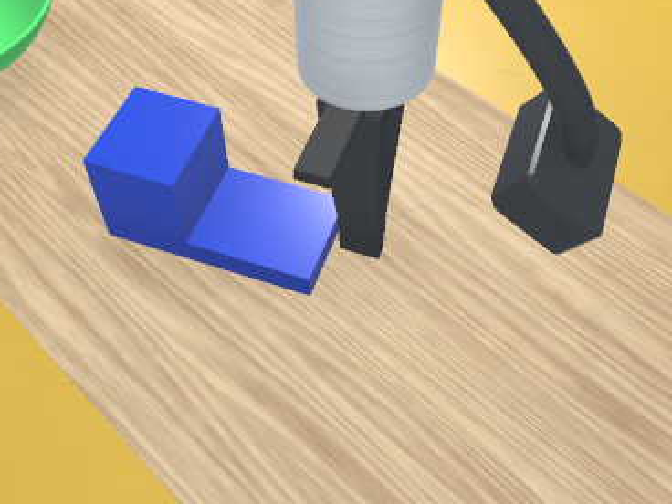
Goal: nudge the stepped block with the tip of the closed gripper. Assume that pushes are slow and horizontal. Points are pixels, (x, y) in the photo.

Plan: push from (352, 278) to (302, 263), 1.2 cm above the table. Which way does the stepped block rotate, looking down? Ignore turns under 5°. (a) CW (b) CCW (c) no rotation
c
